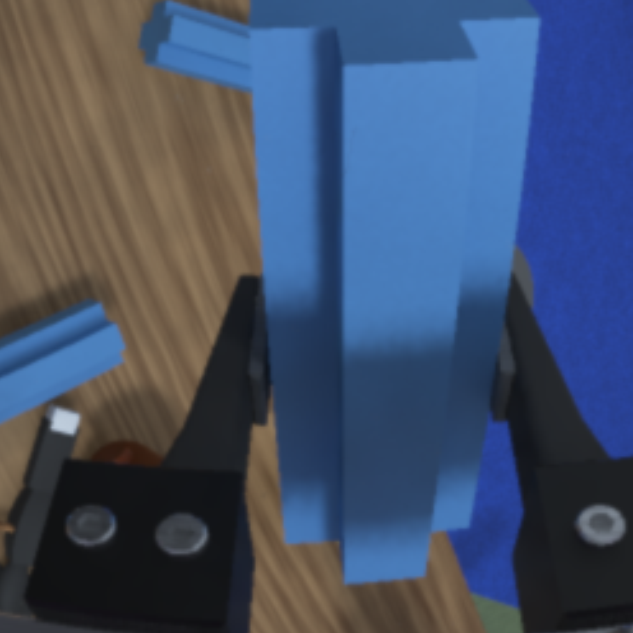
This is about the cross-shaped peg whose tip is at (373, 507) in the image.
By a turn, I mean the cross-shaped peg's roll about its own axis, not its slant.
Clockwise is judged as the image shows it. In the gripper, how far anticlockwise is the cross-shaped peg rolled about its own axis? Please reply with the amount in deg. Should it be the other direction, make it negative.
5
